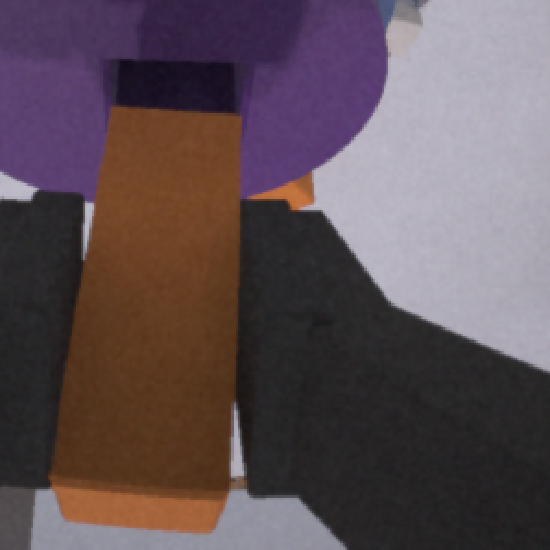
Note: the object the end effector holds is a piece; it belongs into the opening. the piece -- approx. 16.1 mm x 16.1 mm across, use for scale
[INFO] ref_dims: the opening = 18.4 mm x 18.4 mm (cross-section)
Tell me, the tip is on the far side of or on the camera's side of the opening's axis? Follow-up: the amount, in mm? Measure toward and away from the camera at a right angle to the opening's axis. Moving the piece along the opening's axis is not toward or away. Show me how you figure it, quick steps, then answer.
Tip at (174, 148), opening at (176, 107)
Gap along the axis ≈ 8.6 mm
Pushed straight in, it lands at (175, 96)
Its miss has a component of 10.8 px towards the camera
Scale that way ≈ 4.33 px/mm
Offset = 10.8 / 4.33 = 2.5 mm
Answer: Camera's side, 2.5 mm

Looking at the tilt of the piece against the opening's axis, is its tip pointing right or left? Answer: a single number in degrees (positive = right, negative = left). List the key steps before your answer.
Tip at (174, 148)
30 mm back along its center line: (154, 355)
If it were straight, that would be at (168, 365)
The difference has a component of 13.9 px left
At about 9.25 px/mm, that's 13.9 / 9.25 = 1.5 mm
Its rear end leans asin(1.5 / 30) = 3° that way, so its tip points right
Answer: 3

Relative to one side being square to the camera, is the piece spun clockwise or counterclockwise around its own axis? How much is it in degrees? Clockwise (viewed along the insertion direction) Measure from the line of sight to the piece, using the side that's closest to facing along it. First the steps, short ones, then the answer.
Across its tip, its midline runs from (118, 143) to (230, 151)
Square to the camera, that would run from (118, 142) to (230, 152)
So it's rolled about 1° counterclockwise
Answer: Counterclockwise, 1 deg

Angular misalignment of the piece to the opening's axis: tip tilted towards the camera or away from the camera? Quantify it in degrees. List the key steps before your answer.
If it were straight, the piece would be seen about 56° from end-on
It's seen about 51° from end-on
Its rear end leans 56 - 51 = 5° towards the camera, so its tip points away from the camera
Answer: Away, 5 deg

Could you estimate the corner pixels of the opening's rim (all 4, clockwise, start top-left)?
(108, 62), (248, 67), (236, 145), (111, 141)

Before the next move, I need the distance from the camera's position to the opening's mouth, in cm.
11.5 cm

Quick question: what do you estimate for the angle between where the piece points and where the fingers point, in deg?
34 deg

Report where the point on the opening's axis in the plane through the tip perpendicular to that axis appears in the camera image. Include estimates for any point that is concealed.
(175, 158)
